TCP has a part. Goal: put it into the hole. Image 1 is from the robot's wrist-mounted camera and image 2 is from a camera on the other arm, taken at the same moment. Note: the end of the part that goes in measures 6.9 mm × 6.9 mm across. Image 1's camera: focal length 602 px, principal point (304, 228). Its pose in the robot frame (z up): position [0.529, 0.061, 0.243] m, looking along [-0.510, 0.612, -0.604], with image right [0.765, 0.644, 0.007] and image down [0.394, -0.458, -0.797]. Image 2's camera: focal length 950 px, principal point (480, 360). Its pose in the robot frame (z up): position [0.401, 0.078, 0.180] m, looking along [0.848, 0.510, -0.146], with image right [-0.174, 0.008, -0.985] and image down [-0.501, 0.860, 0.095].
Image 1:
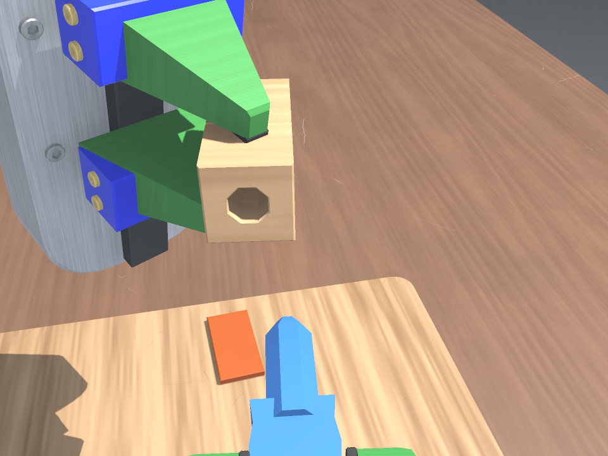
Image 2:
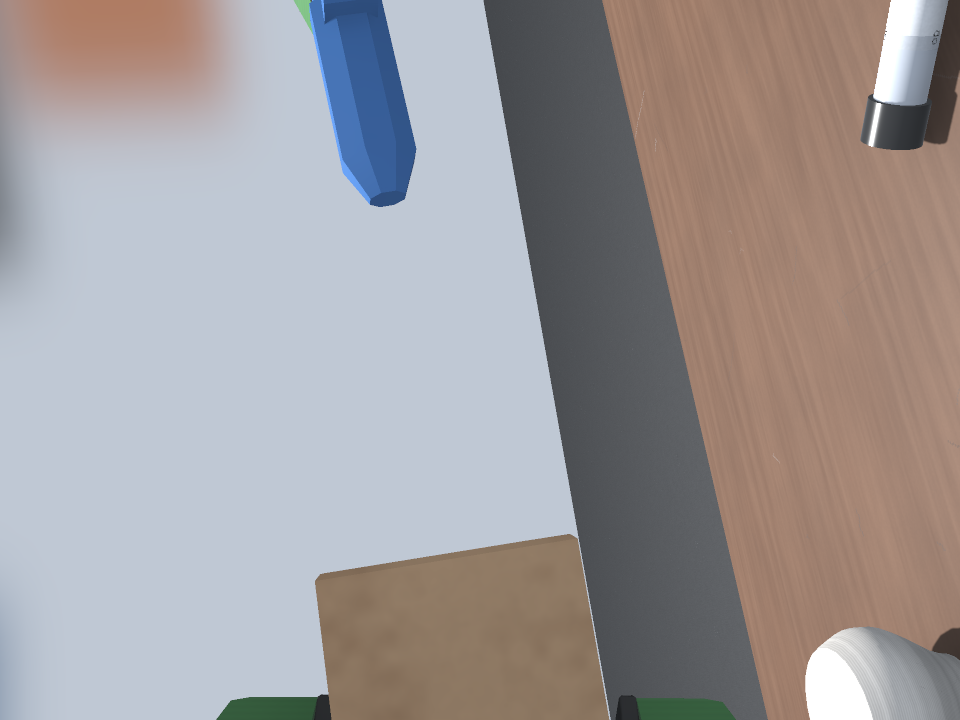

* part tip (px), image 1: (287, 324)
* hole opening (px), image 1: (248, 205)
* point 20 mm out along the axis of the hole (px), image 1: (244, 269)
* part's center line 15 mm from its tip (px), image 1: (292, 397)
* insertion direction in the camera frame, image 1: [-0.04, -0.58, 0.82]
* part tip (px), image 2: (387, 199)
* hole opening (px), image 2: (435, 555)
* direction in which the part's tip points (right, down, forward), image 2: [0.22, 0.95, -0.20]
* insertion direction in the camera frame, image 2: [0.16, 0.97, -0.19]
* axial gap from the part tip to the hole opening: 32.8 mm
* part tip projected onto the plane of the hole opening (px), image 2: (440, 554)
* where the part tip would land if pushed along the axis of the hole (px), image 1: (284, 209)
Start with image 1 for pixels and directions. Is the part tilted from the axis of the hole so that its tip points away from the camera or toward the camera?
away
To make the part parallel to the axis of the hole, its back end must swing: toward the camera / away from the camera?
away
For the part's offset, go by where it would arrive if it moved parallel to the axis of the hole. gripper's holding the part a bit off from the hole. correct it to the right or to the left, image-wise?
to the left
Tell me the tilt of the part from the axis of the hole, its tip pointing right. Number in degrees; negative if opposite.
-1
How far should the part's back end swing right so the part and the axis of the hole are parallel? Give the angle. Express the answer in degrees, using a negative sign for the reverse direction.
-1
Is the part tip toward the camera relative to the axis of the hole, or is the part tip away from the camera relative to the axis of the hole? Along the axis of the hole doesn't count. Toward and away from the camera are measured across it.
away
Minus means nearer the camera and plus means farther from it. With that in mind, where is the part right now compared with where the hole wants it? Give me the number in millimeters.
+0.6 mm
